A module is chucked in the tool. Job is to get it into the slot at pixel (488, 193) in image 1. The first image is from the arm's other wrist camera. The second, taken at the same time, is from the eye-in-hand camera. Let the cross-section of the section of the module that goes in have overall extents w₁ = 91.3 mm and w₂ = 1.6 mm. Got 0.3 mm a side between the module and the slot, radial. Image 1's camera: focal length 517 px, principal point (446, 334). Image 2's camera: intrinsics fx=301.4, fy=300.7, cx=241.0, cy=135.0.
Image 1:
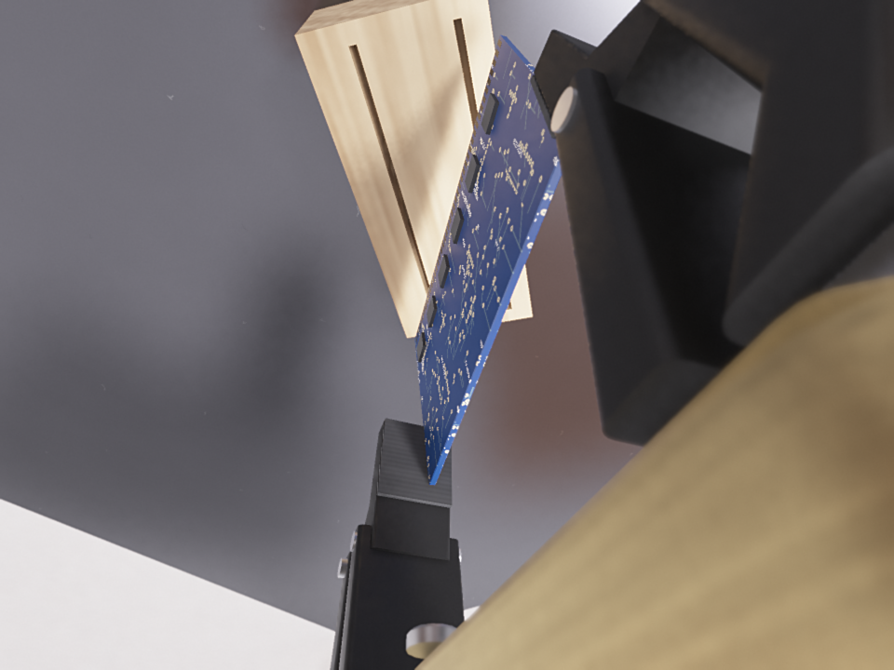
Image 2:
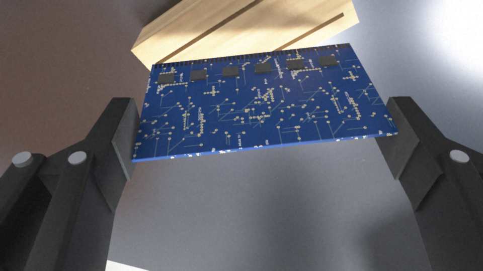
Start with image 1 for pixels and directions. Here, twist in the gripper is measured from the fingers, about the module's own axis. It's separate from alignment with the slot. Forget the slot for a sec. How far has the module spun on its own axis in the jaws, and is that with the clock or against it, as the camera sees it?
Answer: 4.6 degrees against the clock
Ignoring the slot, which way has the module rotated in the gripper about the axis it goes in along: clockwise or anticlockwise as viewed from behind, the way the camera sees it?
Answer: anticlockwise
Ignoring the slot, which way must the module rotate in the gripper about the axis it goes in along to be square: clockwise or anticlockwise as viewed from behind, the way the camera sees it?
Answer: clockwise
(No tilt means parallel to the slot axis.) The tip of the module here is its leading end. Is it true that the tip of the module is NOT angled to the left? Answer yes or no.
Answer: no
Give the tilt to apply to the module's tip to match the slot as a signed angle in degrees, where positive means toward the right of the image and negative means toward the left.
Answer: +6.0°
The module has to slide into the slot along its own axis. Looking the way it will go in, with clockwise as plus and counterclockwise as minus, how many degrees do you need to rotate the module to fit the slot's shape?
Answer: -26.8°
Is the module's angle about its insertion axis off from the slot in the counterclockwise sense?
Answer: No.
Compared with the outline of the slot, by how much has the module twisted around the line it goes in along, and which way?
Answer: Clockwise, 26.8°.
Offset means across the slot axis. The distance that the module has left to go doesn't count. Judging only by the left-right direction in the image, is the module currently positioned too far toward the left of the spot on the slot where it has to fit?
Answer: Yes
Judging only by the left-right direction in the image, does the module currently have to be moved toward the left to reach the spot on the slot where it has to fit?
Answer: No
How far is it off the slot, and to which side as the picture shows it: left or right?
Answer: 11.1 mm to the left
